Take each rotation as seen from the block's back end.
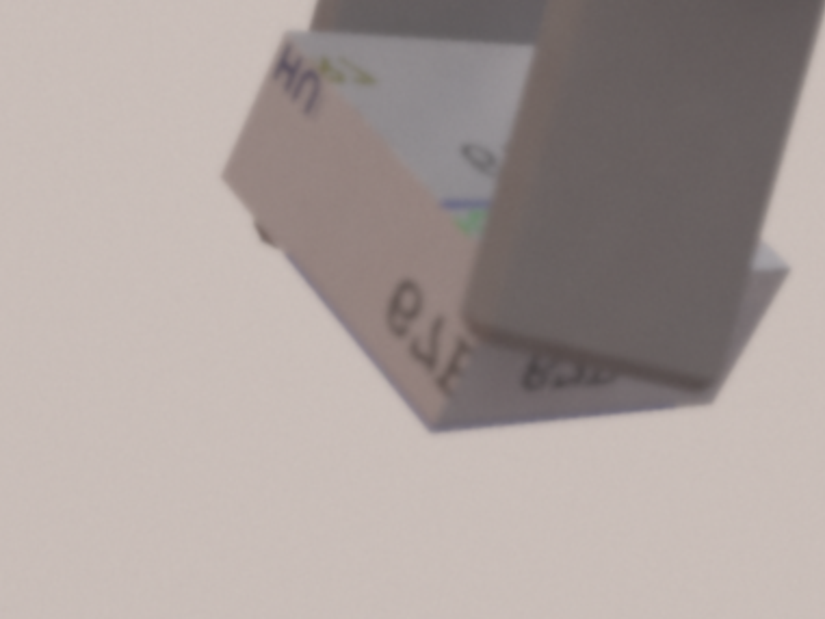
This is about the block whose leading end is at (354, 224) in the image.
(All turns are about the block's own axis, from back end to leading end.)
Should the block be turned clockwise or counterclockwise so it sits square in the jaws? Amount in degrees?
Clockwise, 28°

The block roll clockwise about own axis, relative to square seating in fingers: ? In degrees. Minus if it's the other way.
-28
